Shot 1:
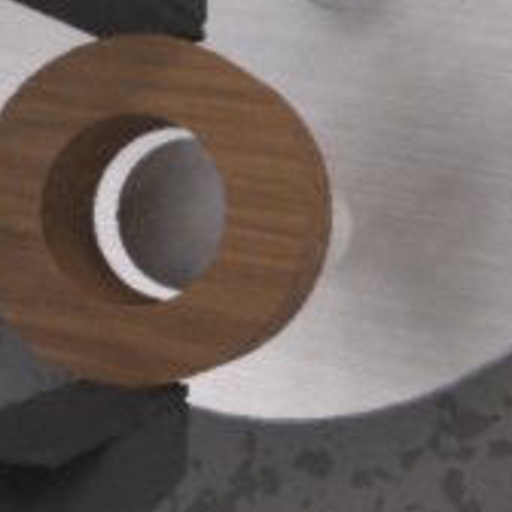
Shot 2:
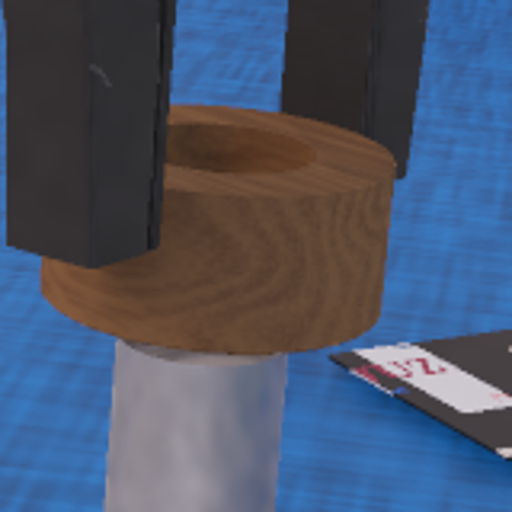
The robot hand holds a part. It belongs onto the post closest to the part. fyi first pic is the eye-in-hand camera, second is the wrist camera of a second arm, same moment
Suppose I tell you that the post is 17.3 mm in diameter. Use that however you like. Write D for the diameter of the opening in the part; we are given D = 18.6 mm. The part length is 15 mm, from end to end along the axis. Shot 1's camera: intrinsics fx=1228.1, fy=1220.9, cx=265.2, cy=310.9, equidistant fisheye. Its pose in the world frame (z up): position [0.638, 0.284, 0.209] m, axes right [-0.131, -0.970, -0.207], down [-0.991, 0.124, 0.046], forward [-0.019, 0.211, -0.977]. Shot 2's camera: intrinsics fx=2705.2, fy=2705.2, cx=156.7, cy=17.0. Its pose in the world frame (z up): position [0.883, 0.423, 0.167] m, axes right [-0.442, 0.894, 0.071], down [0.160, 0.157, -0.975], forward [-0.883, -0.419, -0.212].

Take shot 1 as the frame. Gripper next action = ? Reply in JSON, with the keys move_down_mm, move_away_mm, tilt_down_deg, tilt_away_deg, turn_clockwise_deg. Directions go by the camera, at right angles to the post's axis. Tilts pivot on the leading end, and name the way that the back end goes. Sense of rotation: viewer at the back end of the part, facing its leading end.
{"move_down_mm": -0.1, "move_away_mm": -0.4, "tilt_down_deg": 0, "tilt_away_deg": 0, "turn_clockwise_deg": 0}
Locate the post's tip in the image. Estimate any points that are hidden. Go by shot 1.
(190,214)
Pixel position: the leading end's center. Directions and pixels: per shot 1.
(176,213)
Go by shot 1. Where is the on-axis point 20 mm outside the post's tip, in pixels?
(134,208)
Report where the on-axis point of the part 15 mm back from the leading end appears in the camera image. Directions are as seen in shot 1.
(131,209)
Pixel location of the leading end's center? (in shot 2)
(209,297)
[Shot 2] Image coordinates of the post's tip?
(202,336)
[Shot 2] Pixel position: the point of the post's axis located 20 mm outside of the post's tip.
(218,143)
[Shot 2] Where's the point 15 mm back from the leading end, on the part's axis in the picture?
(222,152)
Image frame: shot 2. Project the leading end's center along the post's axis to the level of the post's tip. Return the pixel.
(206,337)
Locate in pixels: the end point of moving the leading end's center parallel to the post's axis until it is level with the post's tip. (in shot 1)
(186,215)
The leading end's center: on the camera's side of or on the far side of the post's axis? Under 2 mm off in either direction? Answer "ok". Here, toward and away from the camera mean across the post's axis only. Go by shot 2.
ok
